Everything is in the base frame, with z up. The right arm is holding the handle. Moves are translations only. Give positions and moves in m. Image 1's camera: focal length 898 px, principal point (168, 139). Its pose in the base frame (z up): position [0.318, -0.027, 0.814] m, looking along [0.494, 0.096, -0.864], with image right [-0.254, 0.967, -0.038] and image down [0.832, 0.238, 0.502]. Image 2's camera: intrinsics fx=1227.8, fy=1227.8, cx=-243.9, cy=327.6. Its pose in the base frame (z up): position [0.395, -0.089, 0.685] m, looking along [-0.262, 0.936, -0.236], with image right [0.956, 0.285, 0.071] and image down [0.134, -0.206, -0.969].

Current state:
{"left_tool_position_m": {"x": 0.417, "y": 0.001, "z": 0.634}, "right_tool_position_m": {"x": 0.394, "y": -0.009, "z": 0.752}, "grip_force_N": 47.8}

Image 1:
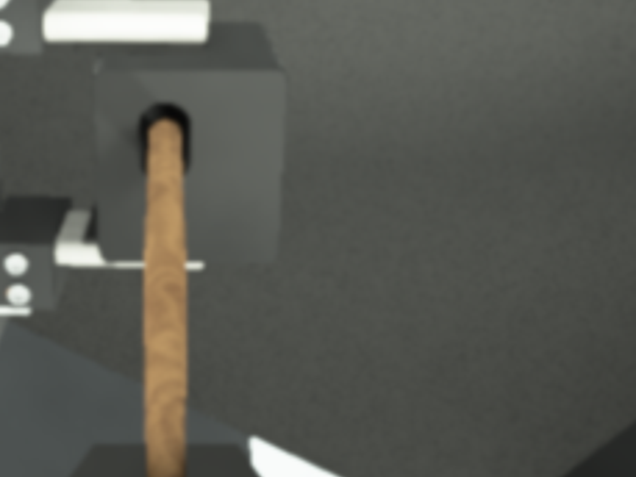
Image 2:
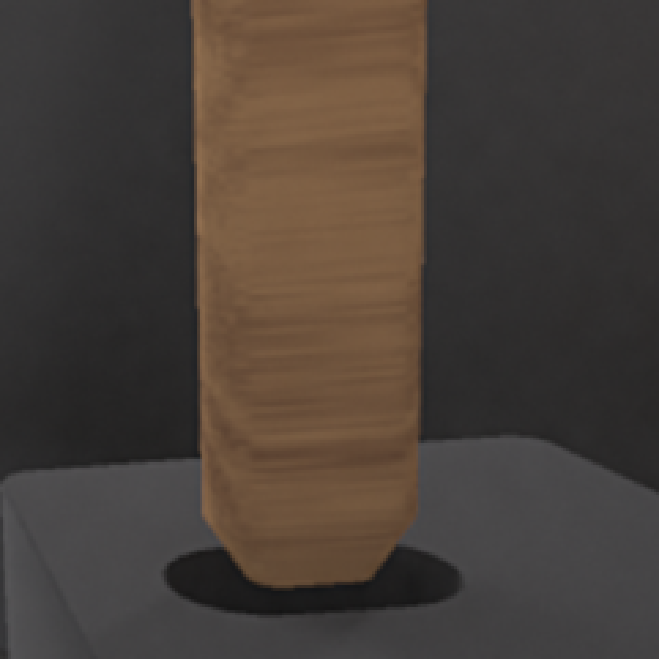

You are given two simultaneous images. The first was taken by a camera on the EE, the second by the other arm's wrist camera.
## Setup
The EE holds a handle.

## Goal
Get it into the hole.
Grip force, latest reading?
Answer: 47.8 N
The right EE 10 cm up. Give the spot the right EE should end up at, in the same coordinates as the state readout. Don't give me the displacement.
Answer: {"x": 0.394, "y": -0.009, "z": 0.852}
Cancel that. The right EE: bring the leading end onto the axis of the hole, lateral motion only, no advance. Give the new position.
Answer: {"x": 0.394, "y": -0.009, "z": 0.752}
